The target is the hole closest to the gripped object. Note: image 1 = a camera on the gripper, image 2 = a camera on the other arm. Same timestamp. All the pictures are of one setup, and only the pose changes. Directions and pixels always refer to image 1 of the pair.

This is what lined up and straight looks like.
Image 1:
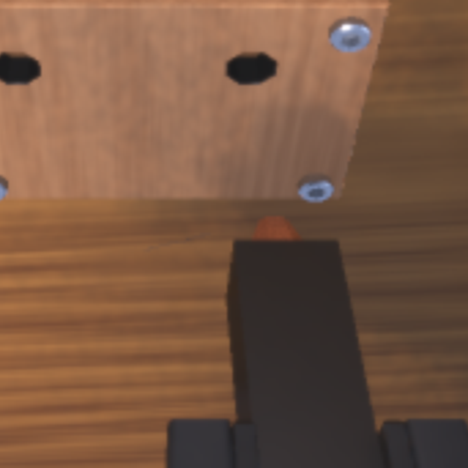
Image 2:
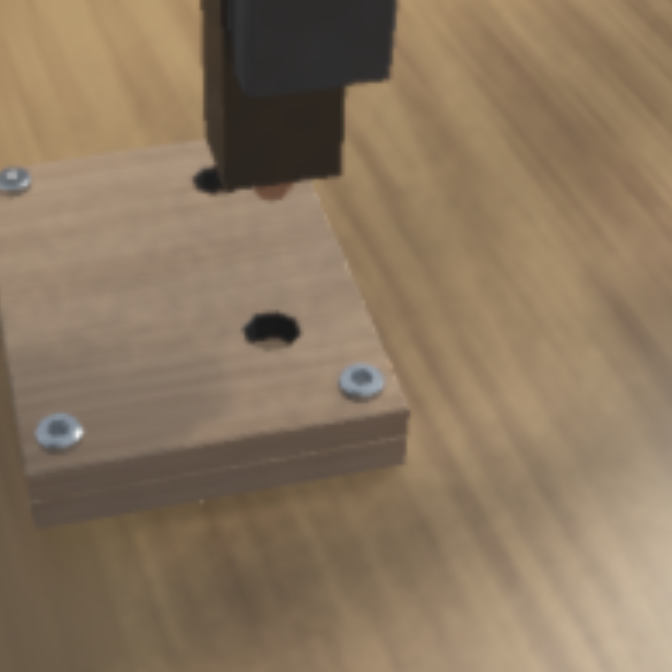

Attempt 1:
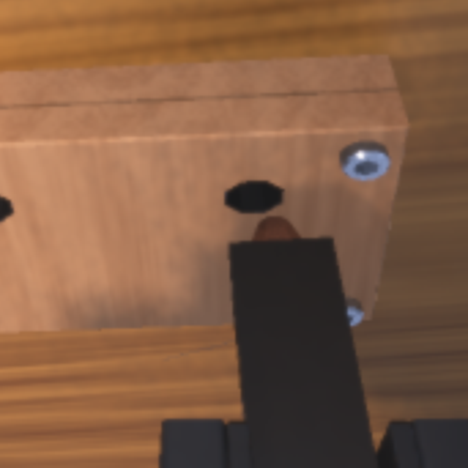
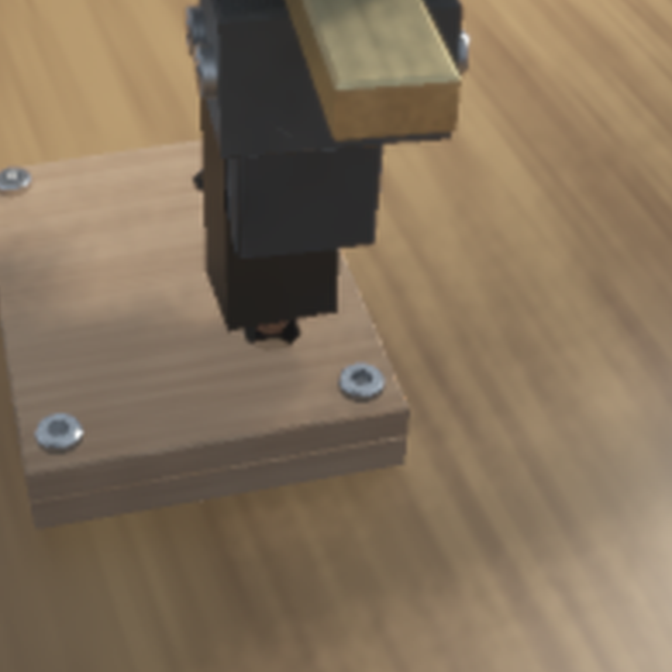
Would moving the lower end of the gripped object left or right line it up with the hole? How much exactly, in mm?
Left, 2 mm
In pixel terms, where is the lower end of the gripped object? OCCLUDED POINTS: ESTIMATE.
[273, 224]
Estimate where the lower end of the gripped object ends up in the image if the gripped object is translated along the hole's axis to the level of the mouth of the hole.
[270, 199]
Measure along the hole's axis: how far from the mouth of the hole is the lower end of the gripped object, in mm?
3 mm

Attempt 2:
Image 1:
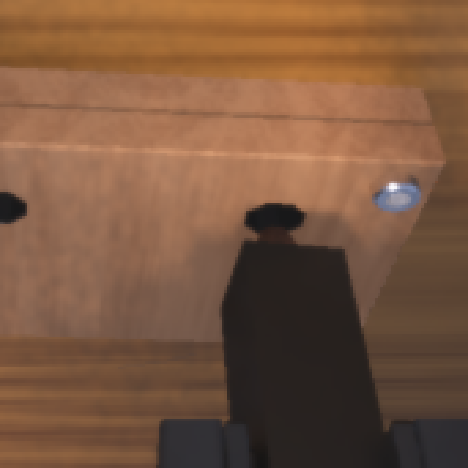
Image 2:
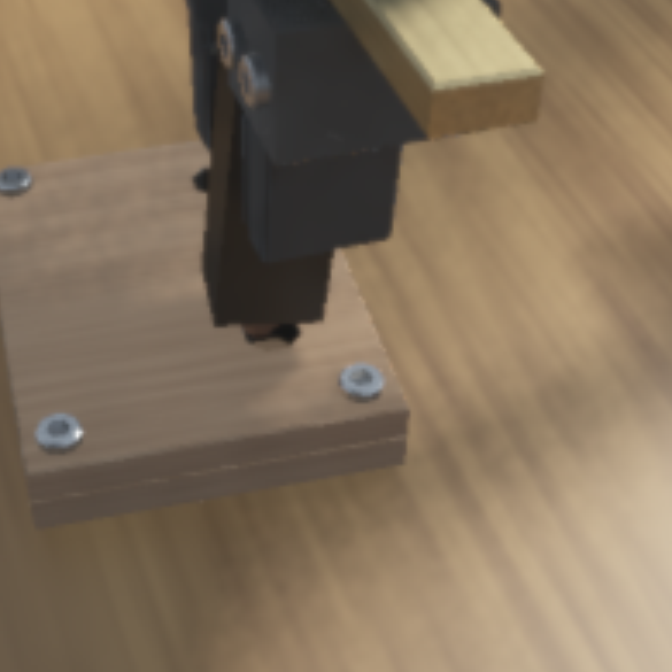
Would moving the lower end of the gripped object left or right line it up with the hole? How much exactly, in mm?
0 mm
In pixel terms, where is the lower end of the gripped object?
[273, 235]
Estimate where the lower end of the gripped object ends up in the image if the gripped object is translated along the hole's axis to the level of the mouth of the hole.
[272, 227]
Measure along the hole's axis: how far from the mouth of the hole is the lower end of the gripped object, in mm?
1 mm

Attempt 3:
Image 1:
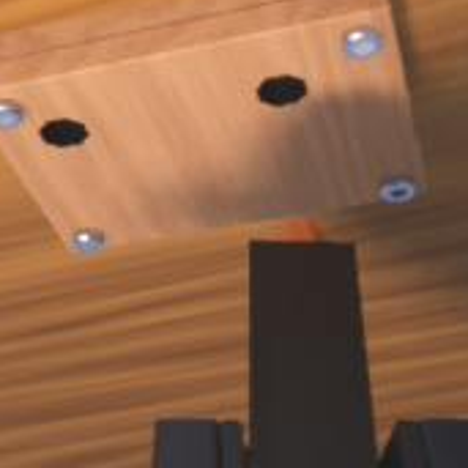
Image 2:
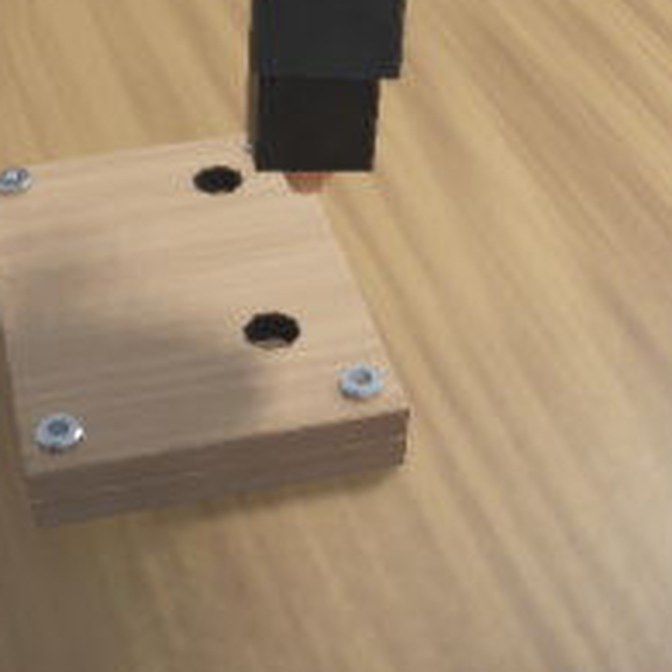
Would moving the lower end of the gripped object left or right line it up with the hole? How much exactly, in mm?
Right, 1 mm
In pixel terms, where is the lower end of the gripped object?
[302, 229]
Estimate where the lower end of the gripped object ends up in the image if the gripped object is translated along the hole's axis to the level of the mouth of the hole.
[275, 74]
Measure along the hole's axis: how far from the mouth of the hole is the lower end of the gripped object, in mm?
25 mm

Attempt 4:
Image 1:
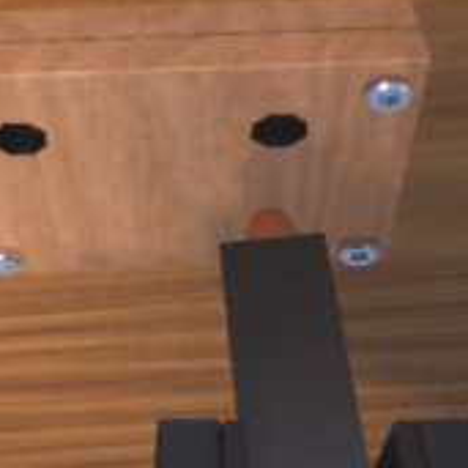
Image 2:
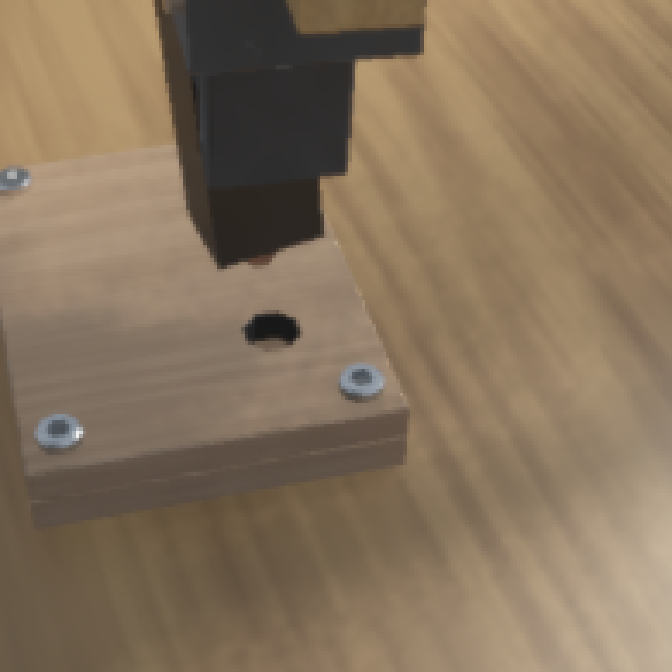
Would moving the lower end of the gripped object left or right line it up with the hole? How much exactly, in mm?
Right, 3 mm
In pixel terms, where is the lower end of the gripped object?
[269, 214]
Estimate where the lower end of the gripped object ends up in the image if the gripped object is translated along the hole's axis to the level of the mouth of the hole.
[258, 136]
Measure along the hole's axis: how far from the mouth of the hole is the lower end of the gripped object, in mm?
11 mm
